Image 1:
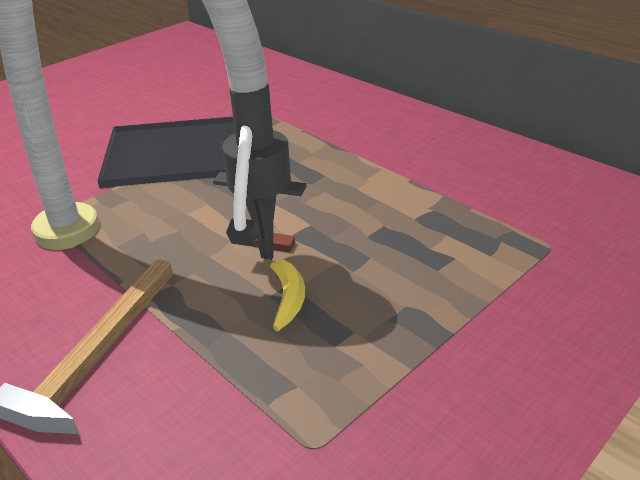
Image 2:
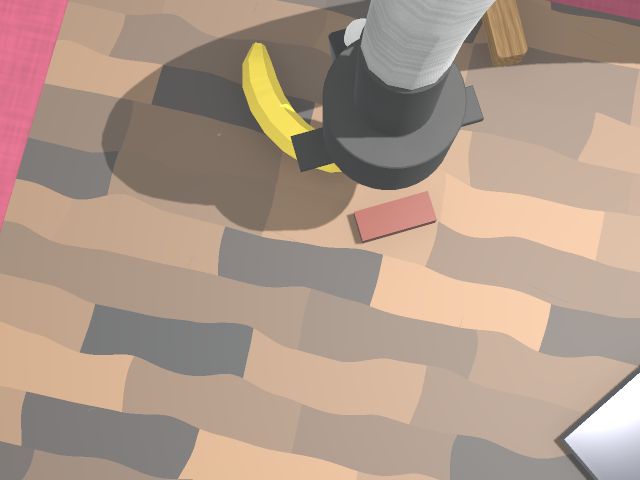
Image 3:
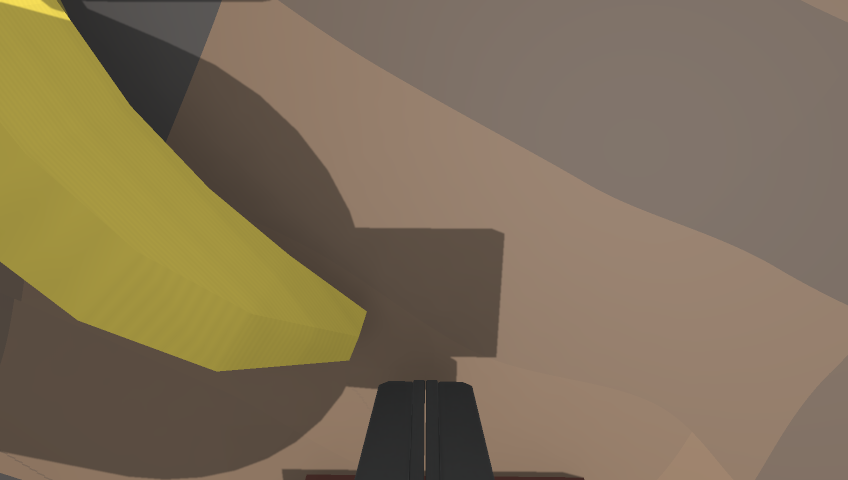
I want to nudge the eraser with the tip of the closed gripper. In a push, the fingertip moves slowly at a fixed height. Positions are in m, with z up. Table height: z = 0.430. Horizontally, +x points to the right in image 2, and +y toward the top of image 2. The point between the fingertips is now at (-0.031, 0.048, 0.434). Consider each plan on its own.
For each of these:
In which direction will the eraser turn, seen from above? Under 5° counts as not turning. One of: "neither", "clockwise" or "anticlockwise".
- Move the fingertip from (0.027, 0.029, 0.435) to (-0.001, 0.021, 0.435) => neither
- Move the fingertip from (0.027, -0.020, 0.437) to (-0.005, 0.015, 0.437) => anticlockwise
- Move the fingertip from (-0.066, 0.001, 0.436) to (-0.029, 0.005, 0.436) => anticlockwise
